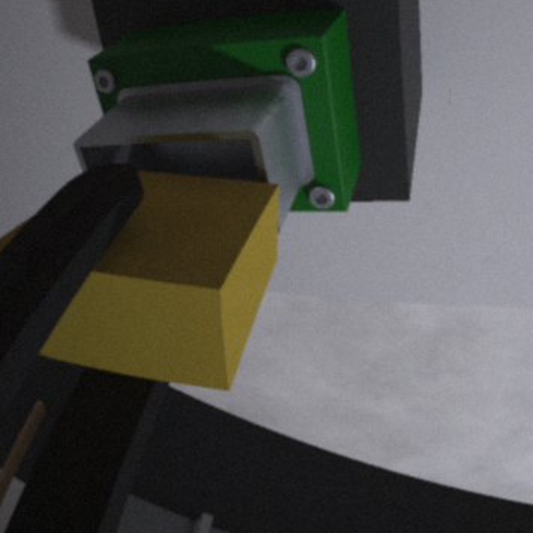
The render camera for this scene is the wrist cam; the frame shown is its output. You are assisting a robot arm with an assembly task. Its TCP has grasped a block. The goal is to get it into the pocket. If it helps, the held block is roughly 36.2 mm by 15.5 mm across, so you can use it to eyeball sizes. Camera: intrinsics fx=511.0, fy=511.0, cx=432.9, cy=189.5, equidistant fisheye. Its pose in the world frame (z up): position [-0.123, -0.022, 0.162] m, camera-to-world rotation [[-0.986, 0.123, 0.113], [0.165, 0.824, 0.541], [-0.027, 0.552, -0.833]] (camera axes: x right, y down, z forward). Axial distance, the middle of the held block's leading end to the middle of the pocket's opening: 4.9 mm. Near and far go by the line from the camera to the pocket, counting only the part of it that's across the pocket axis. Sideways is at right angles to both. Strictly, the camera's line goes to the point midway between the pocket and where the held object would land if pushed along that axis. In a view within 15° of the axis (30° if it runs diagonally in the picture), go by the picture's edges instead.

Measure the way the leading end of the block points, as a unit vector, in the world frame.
[0.18, 0.24, -0.96]
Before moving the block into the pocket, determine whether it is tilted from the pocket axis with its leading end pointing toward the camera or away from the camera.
Away
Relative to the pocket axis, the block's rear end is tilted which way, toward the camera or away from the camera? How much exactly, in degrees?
Toward, 16°
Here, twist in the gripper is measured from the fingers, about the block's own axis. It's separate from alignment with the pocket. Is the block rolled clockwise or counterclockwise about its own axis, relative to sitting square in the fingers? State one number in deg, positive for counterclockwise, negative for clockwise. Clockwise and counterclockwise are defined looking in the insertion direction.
-11
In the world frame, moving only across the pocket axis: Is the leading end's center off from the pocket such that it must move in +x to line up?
Yes
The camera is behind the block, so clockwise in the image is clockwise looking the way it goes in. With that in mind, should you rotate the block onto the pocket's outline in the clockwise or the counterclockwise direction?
Rotate it in the counterclockwise direction.
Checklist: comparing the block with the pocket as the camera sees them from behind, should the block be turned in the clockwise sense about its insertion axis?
No
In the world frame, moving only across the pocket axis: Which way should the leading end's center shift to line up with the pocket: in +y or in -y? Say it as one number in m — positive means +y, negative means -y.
-0.004
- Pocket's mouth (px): (169, 187)
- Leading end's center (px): (189, 213)
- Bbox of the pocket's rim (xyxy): [79, 138, 272, 230]
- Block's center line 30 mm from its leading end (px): (125, 287)
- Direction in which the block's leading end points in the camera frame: [-0.11, -0.31, 0.94]
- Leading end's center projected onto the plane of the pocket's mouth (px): (198, 199)
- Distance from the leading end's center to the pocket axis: 0.007 m
